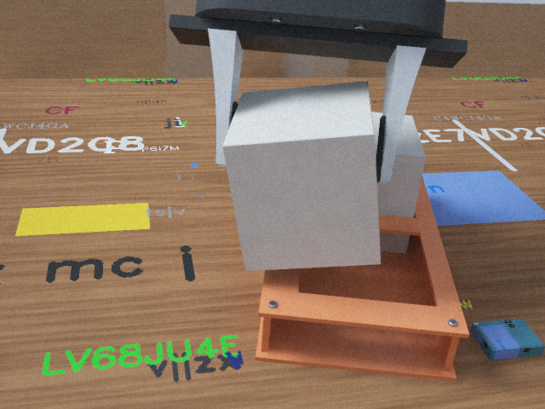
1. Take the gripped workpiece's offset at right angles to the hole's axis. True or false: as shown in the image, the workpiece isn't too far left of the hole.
False

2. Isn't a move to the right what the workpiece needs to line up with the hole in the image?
Yes

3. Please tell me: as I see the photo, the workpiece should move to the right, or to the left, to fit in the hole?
To the right

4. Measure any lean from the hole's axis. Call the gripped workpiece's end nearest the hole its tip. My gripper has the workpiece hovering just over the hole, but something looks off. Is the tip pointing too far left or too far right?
Too far right.

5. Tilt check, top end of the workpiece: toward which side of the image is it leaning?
Left

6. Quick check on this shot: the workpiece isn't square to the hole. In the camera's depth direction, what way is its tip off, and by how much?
Away from the camera, 2°
